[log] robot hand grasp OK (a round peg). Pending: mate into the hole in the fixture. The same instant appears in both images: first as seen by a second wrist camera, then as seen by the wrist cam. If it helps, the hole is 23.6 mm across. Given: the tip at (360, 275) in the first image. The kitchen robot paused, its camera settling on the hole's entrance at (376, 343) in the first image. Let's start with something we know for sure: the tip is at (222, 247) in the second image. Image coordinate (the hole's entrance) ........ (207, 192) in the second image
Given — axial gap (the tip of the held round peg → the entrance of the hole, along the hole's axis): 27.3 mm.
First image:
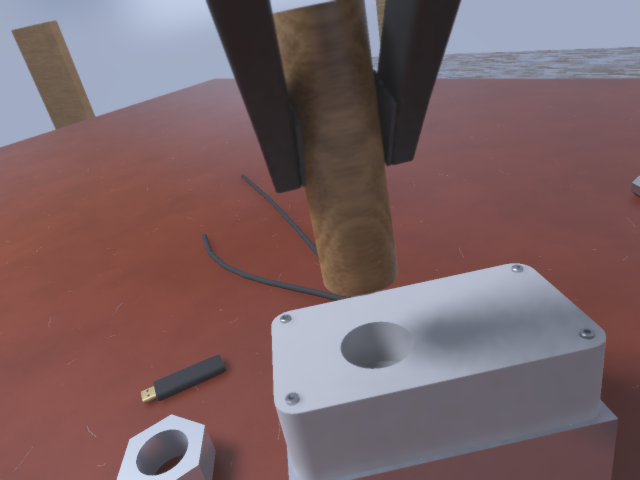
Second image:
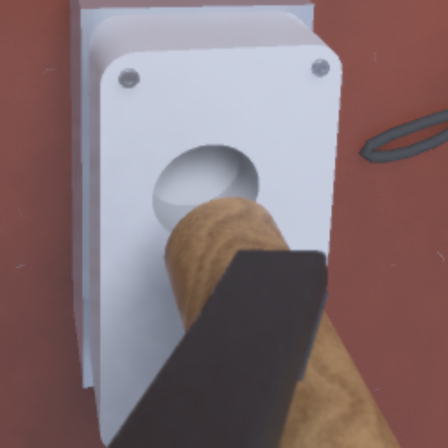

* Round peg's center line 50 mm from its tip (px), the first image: (332, 102)
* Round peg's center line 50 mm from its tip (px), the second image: (295, 418)
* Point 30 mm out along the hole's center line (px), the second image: (237, 261)
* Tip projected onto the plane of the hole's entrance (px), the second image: (196, 186)
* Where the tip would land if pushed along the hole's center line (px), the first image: (372, 349)
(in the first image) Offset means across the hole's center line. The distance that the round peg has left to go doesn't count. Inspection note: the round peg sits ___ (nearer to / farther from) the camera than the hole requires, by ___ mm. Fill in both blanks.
Nearer to, 3 mm
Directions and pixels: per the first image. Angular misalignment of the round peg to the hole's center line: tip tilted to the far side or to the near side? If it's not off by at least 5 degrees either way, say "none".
none
